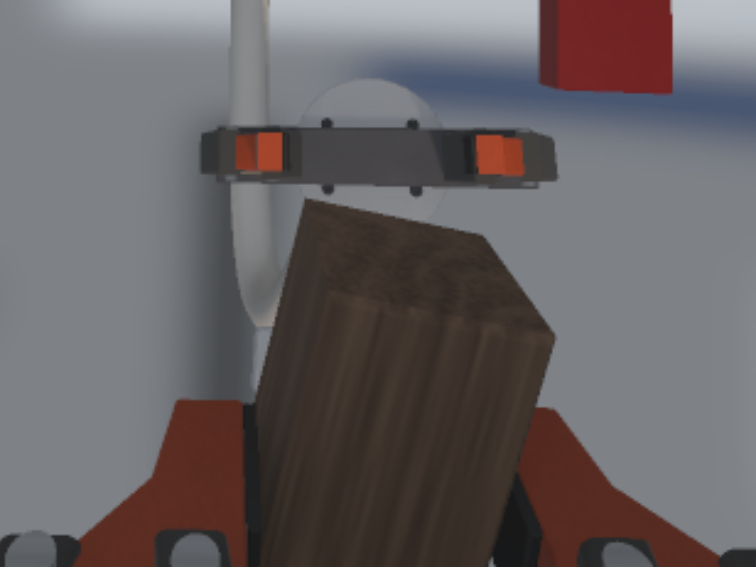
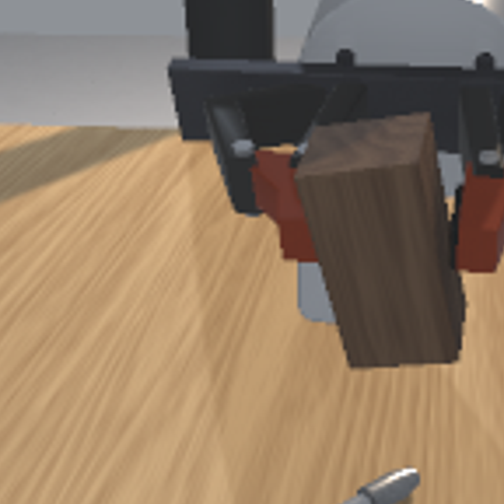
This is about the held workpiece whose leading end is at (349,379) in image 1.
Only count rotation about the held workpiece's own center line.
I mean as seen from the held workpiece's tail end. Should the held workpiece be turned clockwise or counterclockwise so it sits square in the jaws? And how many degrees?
11 degrees counterclockwise

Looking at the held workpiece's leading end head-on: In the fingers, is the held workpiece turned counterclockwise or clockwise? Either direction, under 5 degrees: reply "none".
Counterclockwise

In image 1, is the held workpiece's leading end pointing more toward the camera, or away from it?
Away

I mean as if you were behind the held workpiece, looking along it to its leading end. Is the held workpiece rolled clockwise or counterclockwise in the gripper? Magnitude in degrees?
11 degrees clockwise
